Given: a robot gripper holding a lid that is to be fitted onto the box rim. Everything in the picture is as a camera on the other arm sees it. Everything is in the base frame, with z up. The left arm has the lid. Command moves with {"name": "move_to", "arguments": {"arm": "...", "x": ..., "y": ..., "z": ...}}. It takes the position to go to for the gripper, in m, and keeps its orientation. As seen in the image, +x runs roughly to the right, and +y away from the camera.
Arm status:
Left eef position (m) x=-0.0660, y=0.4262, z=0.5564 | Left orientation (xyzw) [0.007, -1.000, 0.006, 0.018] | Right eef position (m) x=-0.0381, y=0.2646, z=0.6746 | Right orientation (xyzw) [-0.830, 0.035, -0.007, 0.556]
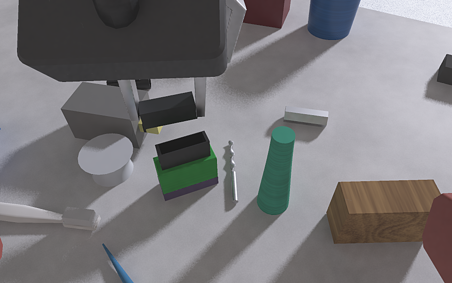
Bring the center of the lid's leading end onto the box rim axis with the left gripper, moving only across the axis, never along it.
{"name": "move_to", "arguments": {"arm": "left", "x": -0.0570, "y": 0.4000, "z": 0.5564}}

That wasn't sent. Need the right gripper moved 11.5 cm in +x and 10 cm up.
{"name": "move_to", "arguments": {"arm": "right", "x": 0.0769, "y": 0.2646, "z": 0.7746}}
